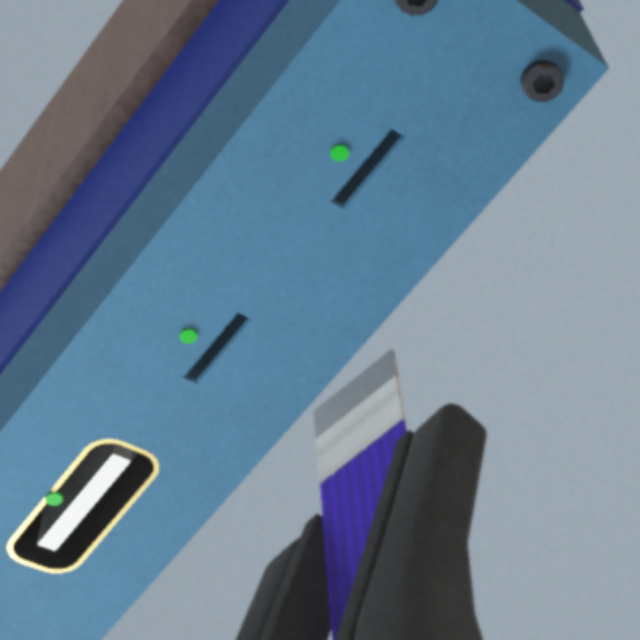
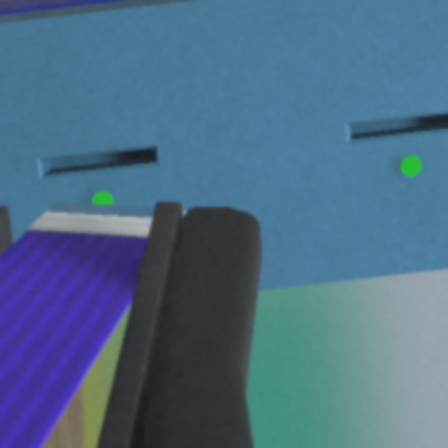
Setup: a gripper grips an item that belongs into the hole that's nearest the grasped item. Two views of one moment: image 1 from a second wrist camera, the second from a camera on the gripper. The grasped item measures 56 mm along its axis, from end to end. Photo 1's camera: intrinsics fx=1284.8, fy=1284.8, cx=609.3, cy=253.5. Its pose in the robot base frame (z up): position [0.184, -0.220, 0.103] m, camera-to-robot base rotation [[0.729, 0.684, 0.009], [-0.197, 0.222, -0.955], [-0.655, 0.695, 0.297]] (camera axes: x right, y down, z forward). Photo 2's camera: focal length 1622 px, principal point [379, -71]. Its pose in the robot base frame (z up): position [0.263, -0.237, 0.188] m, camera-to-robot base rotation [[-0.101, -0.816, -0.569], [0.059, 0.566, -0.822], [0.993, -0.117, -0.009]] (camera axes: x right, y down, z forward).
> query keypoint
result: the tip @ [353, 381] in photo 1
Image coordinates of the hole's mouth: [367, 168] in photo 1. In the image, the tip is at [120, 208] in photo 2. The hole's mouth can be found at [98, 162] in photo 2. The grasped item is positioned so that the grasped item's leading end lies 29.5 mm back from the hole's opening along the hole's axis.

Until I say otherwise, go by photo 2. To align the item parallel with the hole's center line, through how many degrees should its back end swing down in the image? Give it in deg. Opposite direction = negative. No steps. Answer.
0.0
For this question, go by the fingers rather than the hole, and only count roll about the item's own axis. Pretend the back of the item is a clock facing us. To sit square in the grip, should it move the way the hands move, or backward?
It should move backward, 4.9°.
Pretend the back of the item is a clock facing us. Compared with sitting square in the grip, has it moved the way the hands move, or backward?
It has moved the way the hands move, 4.9°.
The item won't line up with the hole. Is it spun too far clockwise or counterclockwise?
It's spun 10.1° too far clockwise.
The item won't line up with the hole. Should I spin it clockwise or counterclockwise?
Spin it 10.1° counterclockwise.
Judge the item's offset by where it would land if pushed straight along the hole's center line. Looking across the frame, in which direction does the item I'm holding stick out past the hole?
To the right.
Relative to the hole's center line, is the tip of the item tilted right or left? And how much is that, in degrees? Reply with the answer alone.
0.0°
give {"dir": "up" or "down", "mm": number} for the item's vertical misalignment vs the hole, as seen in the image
{"dir": "up", "mm": 1}
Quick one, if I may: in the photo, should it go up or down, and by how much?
Down, 1 mm
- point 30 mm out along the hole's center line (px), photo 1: [394, 331]
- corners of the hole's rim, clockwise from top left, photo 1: [392, 129], [402, 136], [343, 206], [333, 200]
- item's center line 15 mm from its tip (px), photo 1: [366, 492]
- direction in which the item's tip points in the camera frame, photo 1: [-0.23, -0.56, 0.79]
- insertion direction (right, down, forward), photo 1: [-0.23, -0.56, 0.79]
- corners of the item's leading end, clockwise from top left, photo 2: [55, 201], [185, 209], [185, 215], [55, 208]
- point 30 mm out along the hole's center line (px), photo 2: [28, 228]
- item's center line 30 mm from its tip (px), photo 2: [37, 309]
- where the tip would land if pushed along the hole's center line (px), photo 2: [171, 147]
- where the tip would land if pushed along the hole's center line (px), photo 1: [334, 216]
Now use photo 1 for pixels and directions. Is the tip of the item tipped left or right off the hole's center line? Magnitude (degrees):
0.0°
